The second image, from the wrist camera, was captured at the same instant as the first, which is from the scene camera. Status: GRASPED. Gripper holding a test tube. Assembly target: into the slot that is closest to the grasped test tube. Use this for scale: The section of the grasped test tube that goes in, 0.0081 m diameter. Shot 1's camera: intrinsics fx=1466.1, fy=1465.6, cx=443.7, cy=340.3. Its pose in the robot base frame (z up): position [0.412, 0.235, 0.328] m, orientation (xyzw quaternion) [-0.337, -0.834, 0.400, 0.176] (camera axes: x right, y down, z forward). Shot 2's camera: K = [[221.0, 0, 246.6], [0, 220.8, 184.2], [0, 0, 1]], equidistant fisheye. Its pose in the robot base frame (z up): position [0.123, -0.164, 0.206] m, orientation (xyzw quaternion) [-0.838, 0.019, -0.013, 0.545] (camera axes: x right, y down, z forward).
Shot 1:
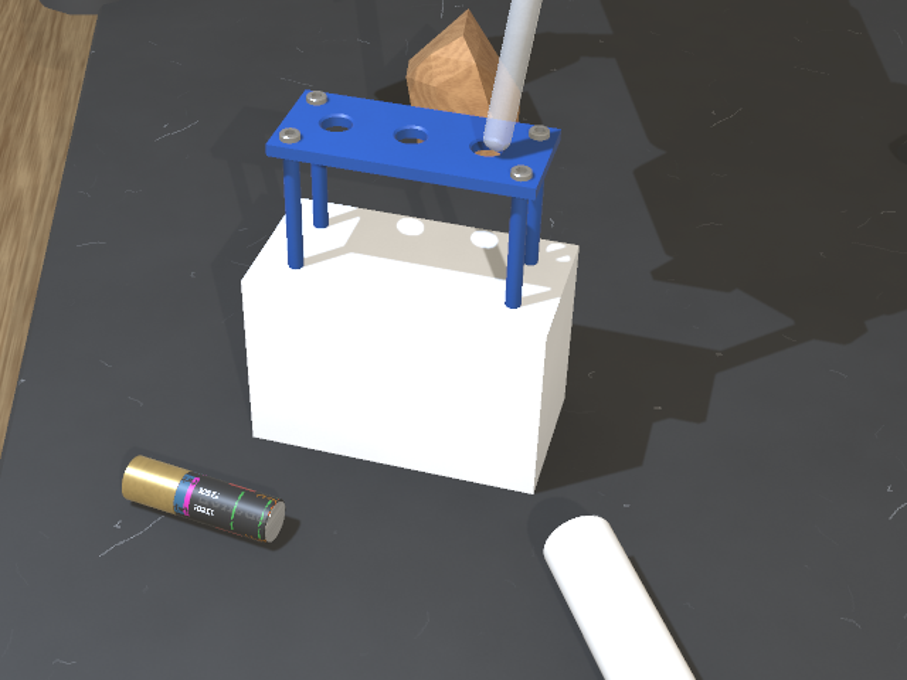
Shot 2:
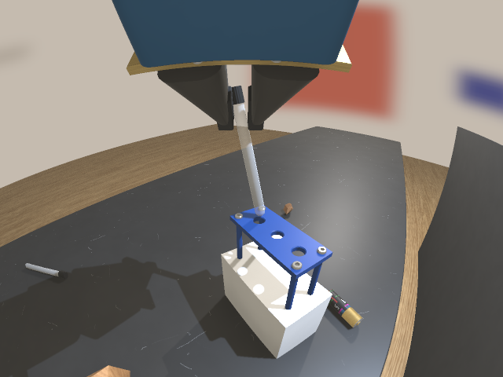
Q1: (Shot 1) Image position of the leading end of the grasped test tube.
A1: (494, 149)
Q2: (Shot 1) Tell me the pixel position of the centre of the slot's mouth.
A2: (487, 146)
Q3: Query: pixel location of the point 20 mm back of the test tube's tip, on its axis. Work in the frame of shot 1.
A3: (508, 84)
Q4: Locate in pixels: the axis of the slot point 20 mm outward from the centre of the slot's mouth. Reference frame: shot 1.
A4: (490, 85)
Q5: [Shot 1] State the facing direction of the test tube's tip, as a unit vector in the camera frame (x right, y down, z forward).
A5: [-0.18, 0.84, 0.51]
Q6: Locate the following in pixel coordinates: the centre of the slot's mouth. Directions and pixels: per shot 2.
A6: (258, 220)
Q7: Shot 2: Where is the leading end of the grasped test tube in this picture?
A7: (260, 215)
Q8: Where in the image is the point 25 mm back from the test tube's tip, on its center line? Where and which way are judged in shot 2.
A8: (255, 187)
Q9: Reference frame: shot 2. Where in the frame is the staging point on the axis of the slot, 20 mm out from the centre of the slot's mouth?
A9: (259, 198)
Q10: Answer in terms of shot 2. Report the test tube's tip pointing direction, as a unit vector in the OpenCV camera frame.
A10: [0.20, 0.90, 0.39]
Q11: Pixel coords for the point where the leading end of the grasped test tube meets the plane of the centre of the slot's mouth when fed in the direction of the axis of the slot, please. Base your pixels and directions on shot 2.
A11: (260, 216)
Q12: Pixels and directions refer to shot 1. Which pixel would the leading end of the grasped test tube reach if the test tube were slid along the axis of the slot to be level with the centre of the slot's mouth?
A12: (494, 155)
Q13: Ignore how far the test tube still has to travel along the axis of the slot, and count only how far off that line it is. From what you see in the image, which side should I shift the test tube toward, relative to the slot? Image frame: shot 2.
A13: The left
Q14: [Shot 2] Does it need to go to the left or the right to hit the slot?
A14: left
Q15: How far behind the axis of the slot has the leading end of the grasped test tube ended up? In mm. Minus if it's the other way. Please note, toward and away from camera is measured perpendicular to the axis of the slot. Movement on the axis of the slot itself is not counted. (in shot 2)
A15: 4.9
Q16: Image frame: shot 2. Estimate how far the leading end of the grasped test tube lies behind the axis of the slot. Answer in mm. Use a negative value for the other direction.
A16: 4.9
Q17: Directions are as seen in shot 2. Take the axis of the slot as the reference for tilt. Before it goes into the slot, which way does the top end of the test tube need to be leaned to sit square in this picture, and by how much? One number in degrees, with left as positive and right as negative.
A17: -11°
